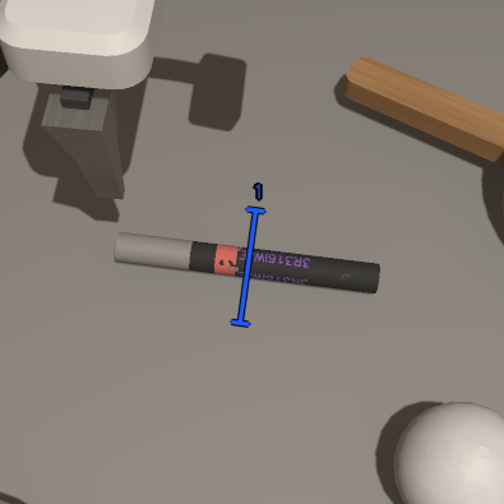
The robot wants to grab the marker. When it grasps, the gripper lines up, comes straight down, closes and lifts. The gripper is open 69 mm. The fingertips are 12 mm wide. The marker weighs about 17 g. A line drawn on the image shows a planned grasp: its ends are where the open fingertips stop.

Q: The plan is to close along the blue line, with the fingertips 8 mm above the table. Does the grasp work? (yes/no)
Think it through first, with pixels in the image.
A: Open fingertips: (240, 323) and (255, 210)
Way in: clear.
The fingers overlap it by 9 mm from their tips.
Width at the pads: 15 mm
Once gripped, the pads press on it head-on.
Weight: about 17 g
Center of mass: (245, 262), 2 mm horizontally from the middle of where it's gripped
The pads can hold that.
Answer: yes
